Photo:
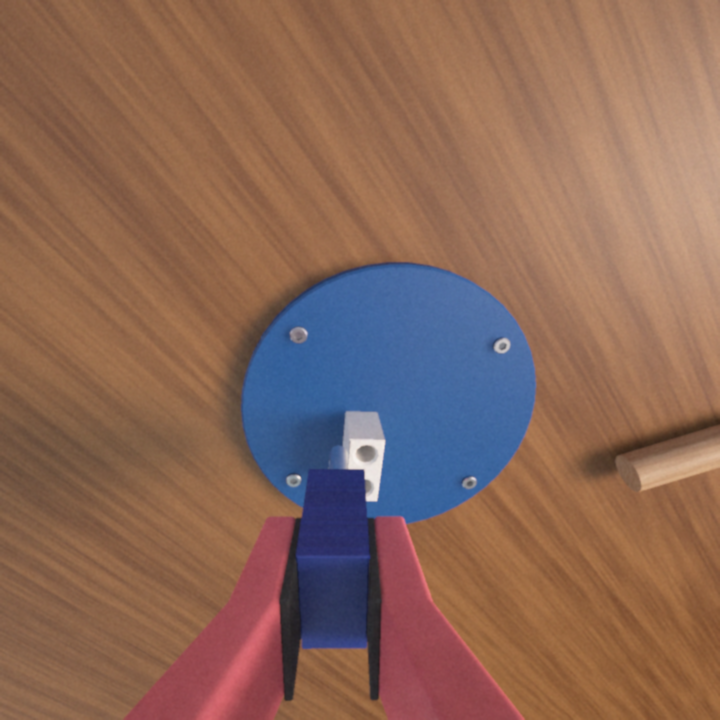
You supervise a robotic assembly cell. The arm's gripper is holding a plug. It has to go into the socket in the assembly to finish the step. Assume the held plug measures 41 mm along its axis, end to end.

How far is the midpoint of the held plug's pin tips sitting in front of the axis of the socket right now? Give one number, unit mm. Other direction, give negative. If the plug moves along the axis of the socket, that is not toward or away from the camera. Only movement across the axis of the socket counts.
5.4
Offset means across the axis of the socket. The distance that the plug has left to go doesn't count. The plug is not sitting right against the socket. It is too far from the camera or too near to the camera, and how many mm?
Too near to the camera, by 5.4 mm.
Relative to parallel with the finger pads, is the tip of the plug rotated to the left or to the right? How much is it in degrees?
0°
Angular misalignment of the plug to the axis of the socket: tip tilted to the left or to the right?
Right
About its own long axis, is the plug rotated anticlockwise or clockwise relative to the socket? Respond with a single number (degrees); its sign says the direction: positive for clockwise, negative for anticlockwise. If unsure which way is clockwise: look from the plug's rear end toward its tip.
-4
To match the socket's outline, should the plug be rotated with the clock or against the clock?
with
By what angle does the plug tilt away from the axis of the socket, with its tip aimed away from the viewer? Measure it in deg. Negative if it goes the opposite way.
1
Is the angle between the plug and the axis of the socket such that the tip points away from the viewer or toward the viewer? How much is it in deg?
1° away
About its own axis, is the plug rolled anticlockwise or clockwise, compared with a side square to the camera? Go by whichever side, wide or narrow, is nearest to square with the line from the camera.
Anticlockwise
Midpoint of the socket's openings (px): (363, 472)
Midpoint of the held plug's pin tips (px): (338, 470)
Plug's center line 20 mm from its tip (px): (336, 524)
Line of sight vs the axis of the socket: 38°
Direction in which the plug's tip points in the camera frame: [-0.01, -0.38, 0.92]
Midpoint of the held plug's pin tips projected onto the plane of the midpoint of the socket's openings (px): (337, 460)
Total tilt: 4°
